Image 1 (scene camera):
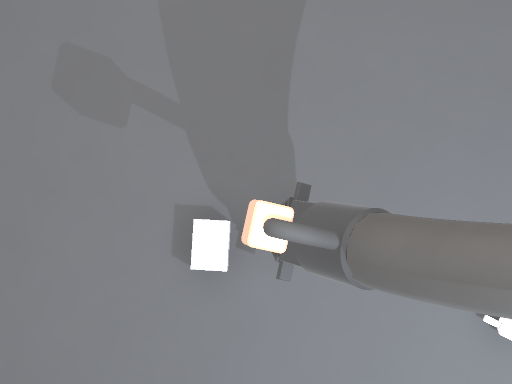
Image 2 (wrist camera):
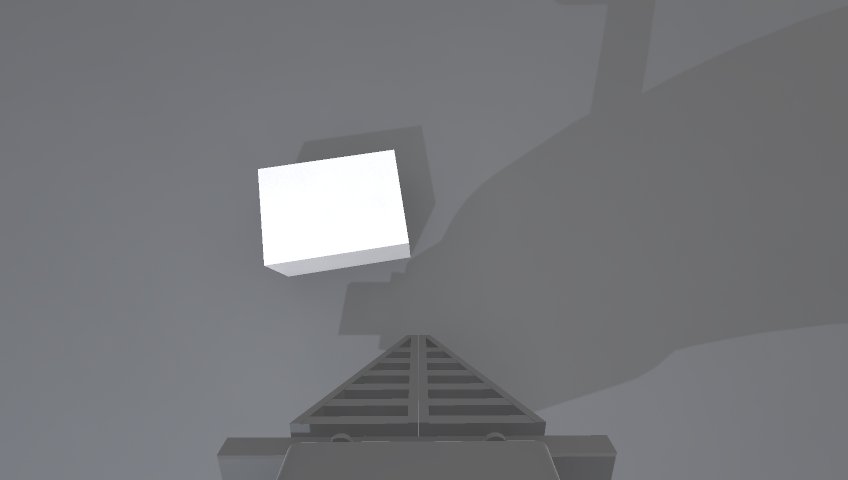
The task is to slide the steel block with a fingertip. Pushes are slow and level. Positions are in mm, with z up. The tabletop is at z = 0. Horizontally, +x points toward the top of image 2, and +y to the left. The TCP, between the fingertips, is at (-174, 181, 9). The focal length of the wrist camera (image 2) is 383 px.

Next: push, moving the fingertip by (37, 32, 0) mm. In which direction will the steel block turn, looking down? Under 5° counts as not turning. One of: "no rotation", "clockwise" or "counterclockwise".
clockwise

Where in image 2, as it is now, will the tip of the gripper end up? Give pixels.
(331, 249)
